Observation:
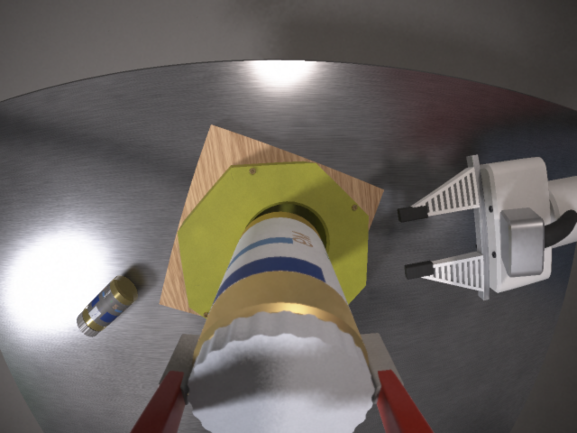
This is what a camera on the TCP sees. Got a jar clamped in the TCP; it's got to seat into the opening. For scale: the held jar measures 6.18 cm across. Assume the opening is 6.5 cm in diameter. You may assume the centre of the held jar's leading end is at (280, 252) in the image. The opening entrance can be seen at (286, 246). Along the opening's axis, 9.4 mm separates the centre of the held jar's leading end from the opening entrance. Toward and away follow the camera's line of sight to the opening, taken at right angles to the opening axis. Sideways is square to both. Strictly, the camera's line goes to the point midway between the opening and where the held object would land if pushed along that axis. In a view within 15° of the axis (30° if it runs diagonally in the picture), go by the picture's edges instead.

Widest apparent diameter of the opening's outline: 85 px
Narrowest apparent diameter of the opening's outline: 79 px
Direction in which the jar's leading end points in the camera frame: [-0.02, -0.23, 0.97]
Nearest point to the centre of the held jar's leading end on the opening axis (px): (289, 250)
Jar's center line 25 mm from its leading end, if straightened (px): (287, 265)
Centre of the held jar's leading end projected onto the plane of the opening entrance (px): (278, 248)
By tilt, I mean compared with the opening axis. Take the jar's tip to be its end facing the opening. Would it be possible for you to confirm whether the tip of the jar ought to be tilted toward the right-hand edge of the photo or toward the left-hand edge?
It ought to be tilted toward the left-hand edge.
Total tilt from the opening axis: 10.3°
